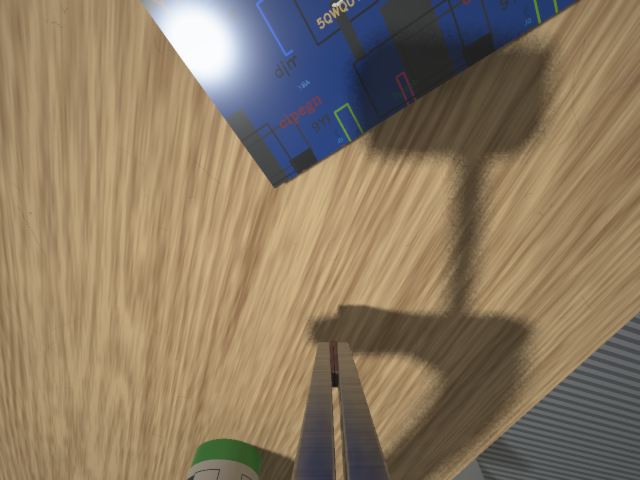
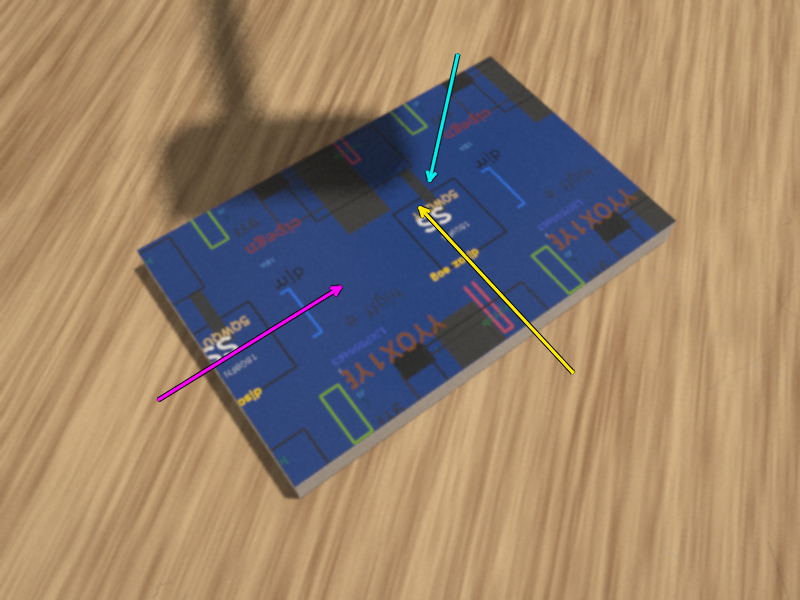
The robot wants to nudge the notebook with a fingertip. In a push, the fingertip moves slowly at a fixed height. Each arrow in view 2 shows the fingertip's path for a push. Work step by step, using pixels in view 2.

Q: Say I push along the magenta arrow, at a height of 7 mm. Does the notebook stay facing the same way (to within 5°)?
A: Center of mass: (408, 246)
Path: (158, 399) to (340, 287)
The line of the push goes through the center of mass.
That leaves almost no lever to turn it.
Answer: Yes
